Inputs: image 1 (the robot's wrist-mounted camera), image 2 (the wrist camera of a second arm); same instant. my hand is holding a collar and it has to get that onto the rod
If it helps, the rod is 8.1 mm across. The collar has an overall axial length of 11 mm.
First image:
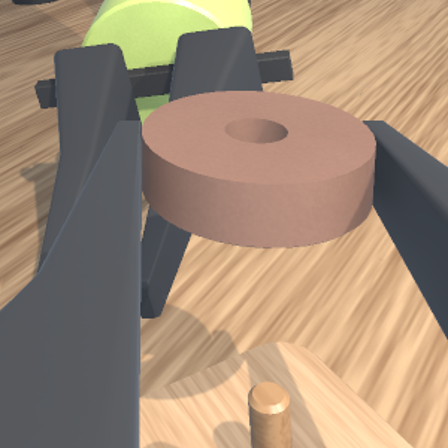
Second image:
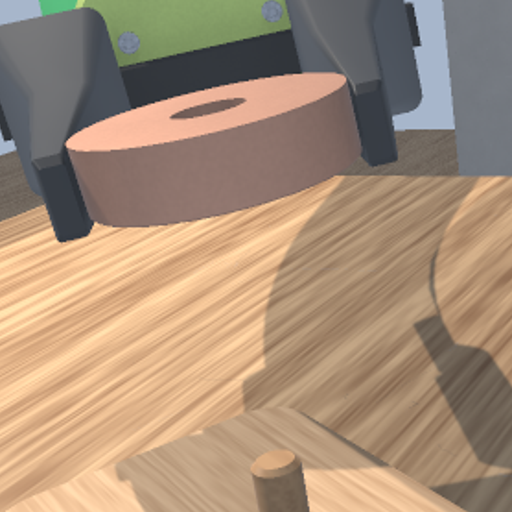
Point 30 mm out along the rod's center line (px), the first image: (258,252)
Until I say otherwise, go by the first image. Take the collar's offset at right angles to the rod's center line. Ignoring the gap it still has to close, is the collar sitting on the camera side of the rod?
Yes
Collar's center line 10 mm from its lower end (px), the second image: (209,112)
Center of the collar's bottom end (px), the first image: (254,186)
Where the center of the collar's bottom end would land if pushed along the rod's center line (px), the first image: (269,406)
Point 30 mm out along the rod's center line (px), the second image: (243,282)
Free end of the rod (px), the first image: (268,393)
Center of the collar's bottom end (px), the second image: (227,179)
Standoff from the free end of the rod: 45 mm
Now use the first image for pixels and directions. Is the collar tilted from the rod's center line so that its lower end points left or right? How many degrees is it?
5 deg left
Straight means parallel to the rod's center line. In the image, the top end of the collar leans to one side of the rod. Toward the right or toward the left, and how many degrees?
Toward the right, 5°
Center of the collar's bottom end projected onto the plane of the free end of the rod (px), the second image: (275,450)
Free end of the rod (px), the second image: (275,459)
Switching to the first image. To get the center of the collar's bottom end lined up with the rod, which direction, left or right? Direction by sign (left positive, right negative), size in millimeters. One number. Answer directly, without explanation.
0
